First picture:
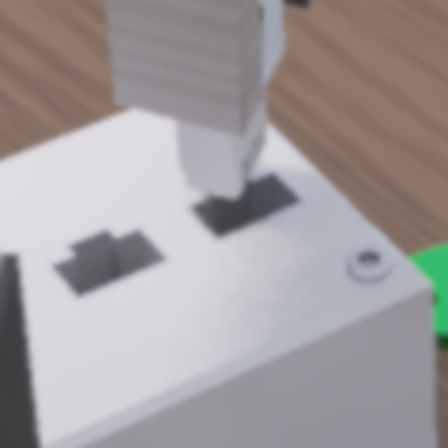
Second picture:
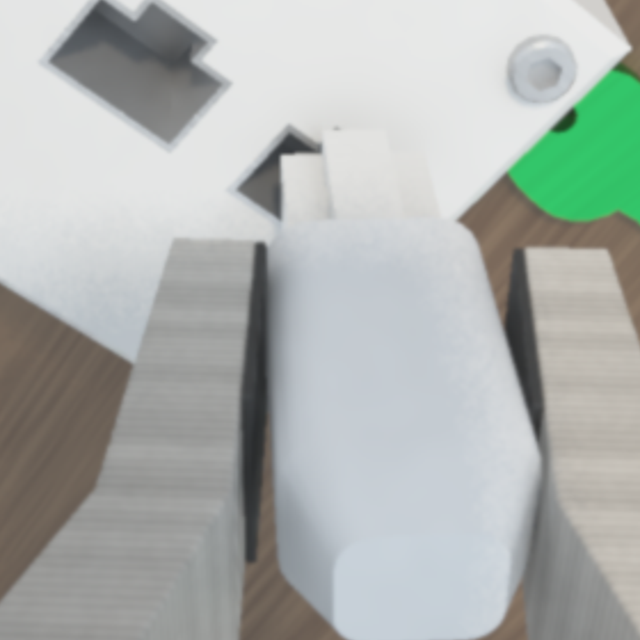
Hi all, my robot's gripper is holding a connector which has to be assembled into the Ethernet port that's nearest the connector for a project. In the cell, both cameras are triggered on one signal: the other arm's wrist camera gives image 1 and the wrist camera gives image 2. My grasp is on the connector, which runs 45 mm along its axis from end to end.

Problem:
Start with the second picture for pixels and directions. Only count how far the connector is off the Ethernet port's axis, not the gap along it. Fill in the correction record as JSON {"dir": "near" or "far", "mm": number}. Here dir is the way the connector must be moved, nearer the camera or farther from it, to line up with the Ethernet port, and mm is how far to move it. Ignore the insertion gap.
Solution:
{"dir": "far", "mm": 2.8}
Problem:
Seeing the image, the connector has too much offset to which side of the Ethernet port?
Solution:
The right
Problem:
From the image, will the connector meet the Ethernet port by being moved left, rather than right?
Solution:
Yes
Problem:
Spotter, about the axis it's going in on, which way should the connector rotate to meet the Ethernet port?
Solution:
Clockwise
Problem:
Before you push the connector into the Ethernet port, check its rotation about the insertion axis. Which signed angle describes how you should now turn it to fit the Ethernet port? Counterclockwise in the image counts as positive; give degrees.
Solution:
-40°
